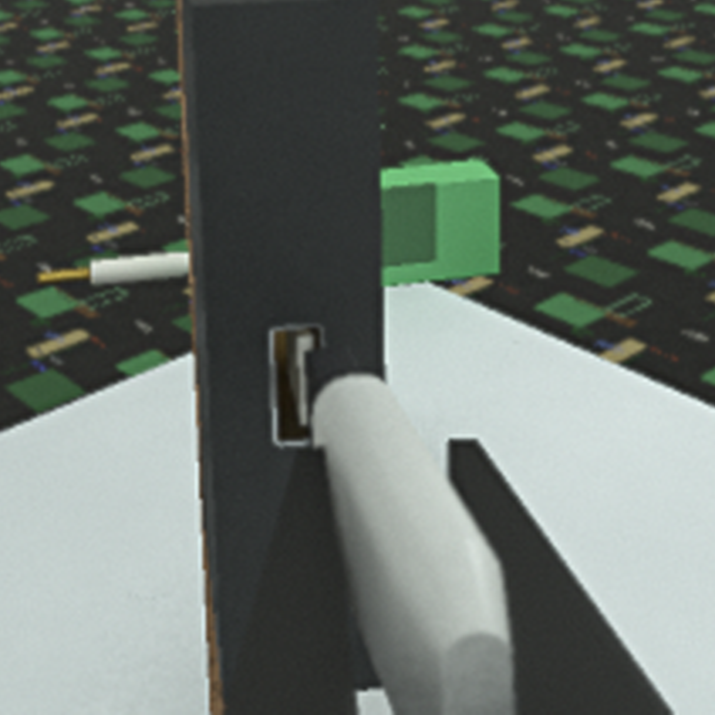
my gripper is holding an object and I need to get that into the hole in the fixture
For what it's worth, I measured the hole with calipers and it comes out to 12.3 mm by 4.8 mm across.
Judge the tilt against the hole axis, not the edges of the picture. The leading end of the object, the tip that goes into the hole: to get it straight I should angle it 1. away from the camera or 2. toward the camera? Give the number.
2
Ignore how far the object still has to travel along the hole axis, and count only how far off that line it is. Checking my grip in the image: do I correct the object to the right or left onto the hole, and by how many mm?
Left, 2.3 mm
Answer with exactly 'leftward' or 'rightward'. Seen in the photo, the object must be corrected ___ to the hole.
leftward
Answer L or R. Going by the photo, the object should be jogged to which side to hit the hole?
L
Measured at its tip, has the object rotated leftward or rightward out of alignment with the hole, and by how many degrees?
Leftward, 5°
